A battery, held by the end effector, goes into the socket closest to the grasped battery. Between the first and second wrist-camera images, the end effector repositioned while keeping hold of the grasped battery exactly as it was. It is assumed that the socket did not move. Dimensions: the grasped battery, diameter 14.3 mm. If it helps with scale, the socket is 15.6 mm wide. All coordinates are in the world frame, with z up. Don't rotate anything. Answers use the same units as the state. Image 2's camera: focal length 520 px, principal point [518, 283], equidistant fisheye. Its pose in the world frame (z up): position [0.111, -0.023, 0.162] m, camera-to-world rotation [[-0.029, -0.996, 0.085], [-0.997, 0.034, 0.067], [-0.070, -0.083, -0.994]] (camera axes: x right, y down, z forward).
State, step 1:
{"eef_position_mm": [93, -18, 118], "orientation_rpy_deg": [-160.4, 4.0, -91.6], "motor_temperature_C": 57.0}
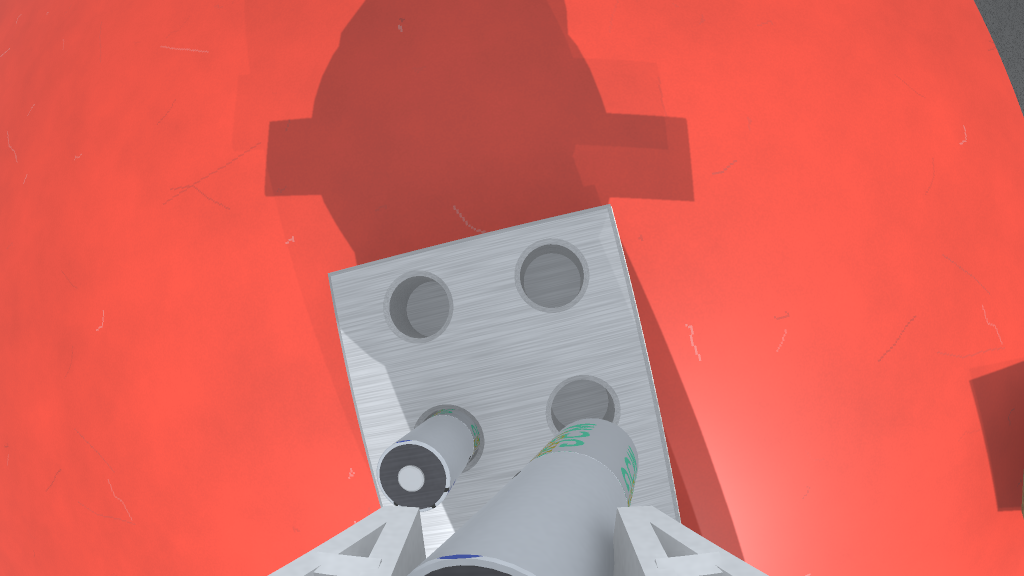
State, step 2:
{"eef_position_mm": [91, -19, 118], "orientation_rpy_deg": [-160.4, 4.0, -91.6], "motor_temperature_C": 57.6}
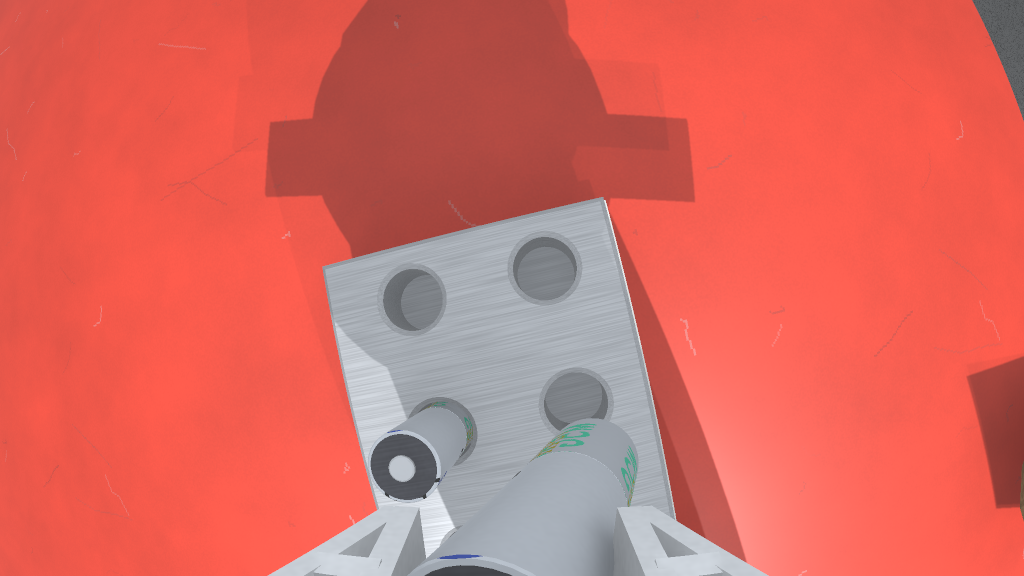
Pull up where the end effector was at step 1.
[93, -18, 118]
